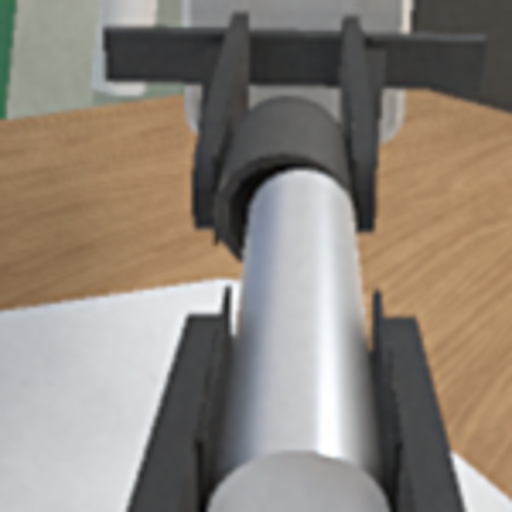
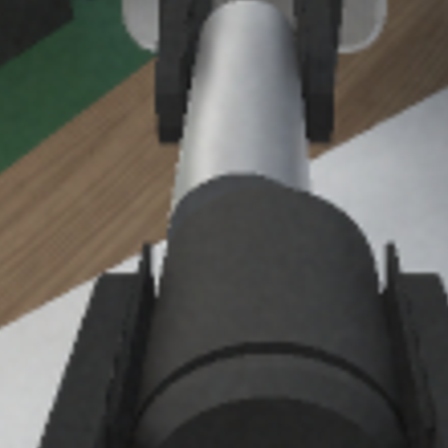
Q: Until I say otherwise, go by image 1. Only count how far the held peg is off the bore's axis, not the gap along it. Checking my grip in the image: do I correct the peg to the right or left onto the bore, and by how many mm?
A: Left, 3.0 mm
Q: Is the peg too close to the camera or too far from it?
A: Too close
